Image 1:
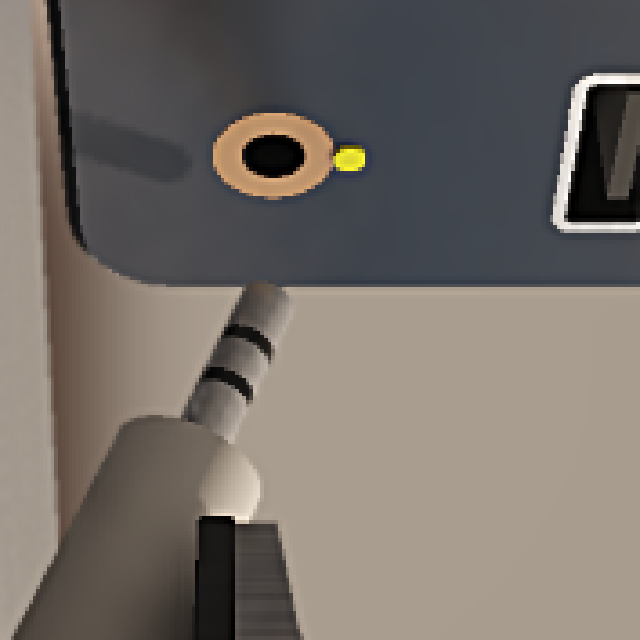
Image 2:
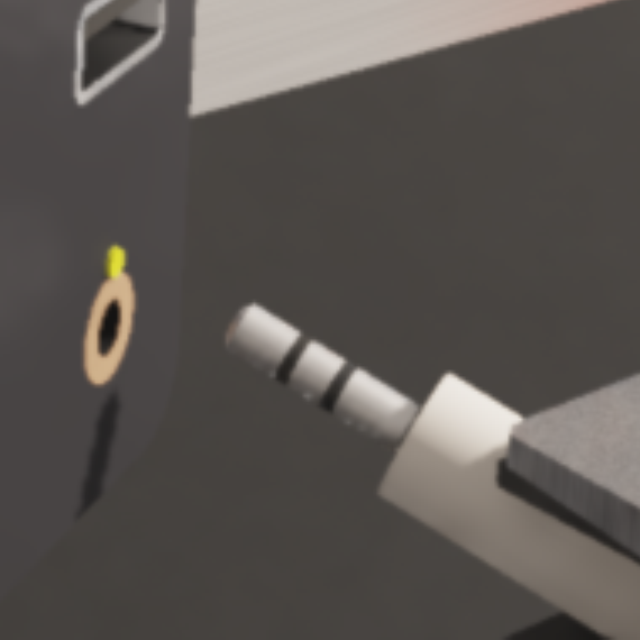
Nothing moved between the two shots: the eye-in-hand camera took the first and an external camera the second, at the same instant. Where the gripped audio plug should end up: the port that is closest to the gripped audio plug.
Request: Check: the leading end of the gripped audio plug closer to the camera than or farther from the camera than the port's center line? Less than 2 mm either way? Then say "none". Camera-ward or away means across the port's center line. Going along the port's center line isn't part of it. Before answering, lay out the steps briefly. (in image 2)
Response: Image 2: leading end at (234, 323), port at (108, 327)
Image 1: leading end at (271, 294), port at (273, 155)
Let g be the gap along the axis, d the offset away from image 2's camera, and s the offset downward in image 2
s ≈ -2.3 mm
In image 2 it looks 8.2 mm out along the axis: 0.94 g + 0.35 d = 8.2
In image 1 it looks -0.2 mm across the axis (right is positive): -0.48 d - 0.88 s = -0.2
Solving: g = 7.0 mm, d = 4.6 mm
=> Farther

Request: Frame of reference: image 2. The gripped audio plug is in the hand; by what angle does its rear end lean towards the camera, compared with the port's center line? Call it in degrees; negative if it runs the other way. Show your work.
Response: If it were straight, the gripped audio plug would be seen about 71° from end-on
It's seen about 83° from end-on
Its rear end leans 83 - 71 = 12° farther from the camera, so its leading end points closer to the camera
=> -12
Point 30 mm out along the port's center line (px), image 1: (278, 557)
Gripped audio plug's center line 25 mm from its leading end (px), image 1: (115, 617)
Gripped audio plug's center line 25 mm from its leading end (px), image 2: (559, 524)
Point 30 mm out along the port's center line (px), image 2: (540, 433)
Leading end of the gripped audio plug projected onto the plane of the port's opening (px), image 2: (140, 300)
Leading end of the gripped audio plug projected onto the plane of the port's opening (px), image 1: (270, 211)

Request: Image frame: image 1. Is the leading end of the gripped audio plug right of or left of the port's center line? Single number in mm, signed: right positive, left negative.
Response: -0.2

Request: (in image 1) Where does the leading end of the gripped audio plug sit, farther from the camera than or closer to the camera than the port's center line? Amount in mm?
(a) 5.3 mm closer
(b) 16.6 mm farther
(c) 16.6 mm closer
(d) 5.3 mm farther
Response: d
